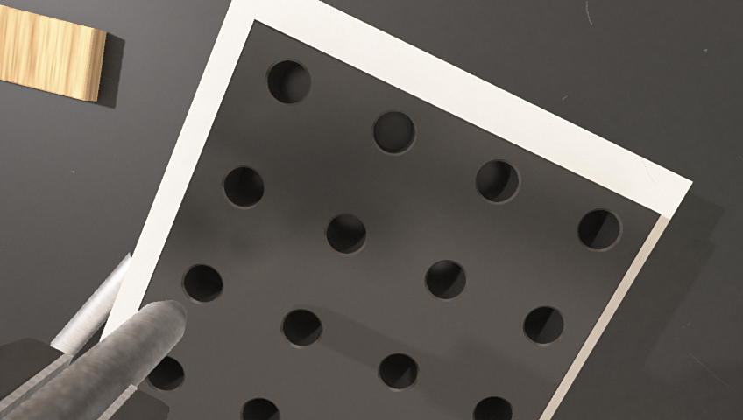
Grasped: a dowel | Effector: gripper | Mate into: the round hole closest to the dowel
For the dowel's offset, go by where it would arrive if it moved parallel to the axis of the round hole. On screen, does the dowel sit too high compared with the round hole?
Yes
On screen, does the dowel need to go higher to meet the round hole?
No
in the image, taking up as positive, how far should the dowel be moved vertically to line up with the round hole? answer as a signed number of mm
-3.1 mm
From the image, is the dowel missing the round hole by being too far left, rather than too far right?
No
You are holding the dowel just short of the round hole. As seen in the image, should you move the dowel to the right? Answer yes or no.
No
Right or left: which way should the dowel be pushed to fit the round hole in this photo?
It should be pushed to the left.
